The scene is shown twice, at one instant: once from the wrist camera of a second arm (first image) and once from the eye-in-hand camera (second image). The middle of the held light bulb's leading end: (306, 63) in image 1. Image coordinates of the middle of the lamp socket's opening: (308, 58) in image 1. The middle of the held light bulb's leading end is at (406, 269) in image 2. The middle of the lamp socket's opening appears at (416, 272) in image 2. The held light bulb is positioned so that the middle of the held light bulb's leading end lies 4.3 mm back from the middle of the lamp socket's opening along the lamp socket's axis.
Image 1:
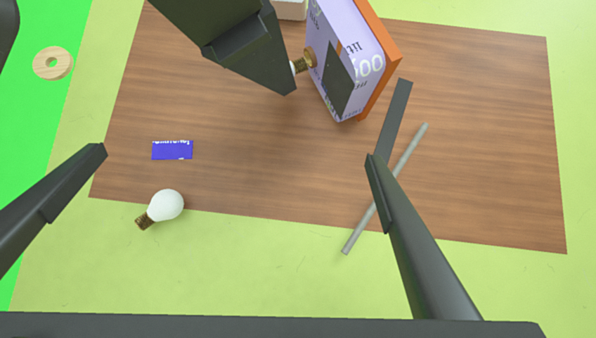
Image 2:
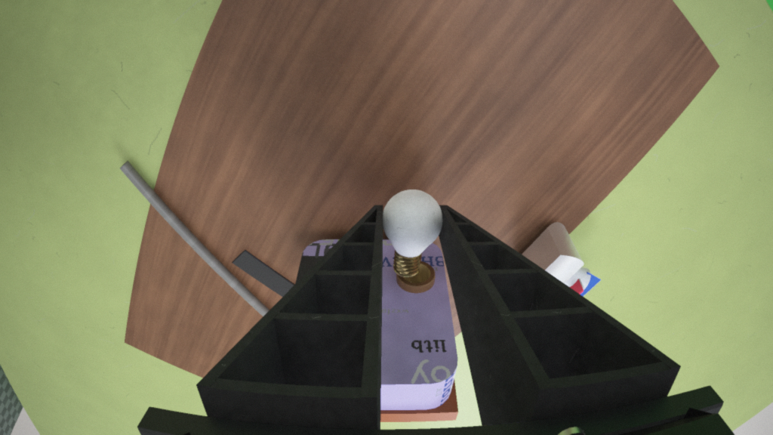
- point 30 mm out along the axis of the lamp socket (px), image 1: (275, 71)
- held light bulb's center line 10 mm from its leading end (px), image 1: (294, 67)
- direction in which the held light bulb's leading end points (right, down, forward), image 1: [0.93, -0.37, 0.08]
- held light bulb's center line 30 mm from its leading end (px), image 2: (413, 213)
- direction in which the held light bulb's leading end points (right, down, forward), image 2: [-0.07, 0.83, 0.56]
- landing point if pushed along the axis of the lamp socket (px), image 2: (405, 276)
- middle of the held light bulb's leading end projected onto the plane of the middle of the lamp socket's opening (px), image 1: (310, 61)

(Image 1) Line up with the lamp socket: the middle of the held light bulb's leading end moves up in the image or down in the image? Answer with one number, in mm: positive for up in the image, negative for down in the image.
+3.1

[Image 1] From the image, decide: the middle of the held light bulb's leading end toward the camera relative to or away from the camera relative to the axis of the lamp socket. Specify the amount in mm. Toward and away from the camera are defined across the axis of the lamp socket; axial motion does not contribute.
toward, 4.2 mm

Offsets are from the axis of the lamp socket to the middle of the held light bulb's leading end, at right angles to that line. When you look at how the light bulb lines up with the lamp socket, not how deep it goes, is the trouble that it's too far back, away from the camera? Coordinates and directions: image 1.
No

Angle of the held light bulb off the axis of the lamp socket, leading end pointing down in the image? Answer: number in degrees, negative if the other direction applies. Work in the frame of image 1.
+2

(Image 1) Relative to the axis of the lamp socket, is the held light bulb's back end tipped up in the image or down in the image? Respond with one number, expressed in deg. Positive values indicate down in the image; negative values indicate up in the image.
-2

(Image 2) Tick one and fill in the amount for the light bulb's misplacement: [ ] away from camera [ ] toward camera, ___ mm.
Toward camera, 2.5 mm

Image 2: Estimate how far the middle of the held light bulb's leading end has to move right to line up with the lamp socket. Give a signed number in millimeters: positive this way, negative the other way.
+4.6
